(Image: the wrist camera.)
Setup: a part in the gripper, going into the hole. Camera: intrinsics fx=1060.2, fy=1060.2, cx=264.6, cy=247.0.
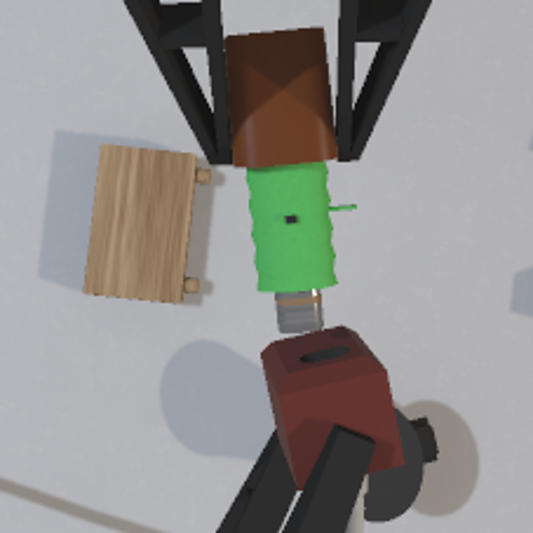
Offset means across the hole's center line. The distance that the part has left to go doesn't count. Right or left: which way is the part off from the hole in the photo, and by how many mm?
Left, 3.0 mm
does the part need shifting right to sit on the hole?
yes
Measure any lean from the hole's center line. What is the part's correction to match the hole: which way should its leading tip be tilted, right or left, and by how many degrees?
Right, 6 degrees
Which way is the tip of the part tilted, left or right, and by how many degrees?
Left, 6 degrees
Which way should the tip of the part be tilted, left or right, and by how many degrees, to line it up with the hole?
Right, 6 degrees
